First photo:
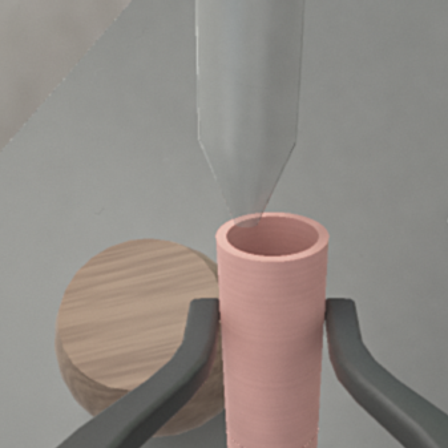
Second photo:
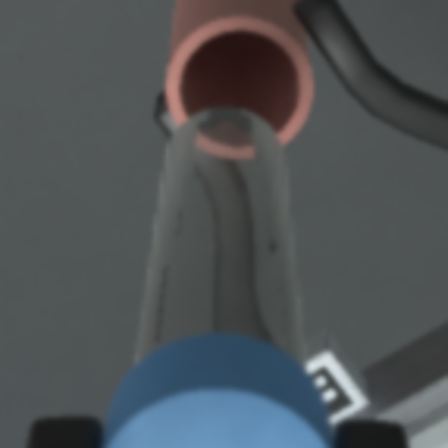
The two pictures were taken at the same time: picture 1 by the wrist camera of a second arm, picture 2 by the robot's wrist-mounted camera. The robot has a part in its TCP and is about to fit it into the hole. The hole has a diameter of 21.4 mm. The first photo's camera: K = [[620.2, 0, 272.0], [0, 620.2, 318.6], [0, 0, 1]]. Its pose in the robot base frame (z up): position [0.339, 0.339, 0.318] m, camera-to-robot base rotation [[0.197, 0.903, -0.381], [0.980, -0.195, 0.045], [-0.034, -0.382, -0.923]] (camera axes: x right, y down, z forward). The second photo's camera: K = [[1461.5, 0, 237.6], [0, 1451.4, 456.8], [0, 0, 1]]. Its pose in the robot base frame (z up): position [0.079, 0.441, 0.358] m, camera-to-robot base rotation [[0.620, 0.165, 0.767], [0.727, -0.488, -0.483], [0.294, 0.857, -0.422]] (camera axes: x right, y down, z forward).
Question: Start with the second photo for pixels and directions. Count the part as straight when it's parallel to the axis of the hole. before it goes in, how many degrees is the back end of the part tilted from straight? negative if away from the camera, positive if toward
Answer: +4°

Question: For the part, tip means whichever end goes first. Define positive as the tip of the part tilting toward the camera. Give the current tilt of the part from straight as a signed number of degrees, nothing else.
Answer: -4

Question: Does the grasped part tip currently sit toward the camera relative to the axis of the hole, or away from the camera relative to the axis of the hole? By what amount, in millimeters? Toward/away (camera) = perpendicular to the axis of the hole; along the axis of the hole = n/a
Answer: away, 7 mm

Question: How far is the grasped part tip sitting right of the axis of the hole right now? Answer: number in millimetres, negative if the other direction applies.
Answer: -3

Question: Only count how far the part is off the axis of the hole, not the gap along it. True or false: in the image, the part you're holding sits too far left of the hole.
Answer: True

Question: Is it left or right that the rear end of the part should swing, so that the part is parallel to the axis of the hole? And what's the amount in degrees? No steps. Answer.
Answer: 0°

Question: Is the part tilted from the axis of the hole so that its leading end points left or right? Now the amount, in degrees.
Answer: 0°
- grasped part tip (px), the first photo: (246, 223)
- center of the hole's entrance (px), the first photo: (272, 235)
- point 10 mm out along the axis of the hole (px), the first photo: (272, 194)
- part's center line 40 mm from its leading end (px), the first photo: (250, 23)
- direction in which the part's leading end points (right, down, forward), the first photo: [-0.04, 0.87, 0.49]
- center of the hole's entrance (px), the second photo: (239, 90)
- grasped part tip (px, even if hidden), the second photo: (225, 135)
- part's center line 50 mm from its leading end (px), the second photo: (223, 233)
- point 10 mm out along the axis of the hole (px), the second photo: (240, 109)
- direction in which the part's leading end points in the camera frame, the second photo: [0.00, -0.48, 0.88]
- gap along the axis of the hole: 5 mm
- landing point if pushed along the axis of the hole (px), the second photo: (225, 126)
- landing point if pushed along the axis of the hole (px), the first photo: (246, 243)
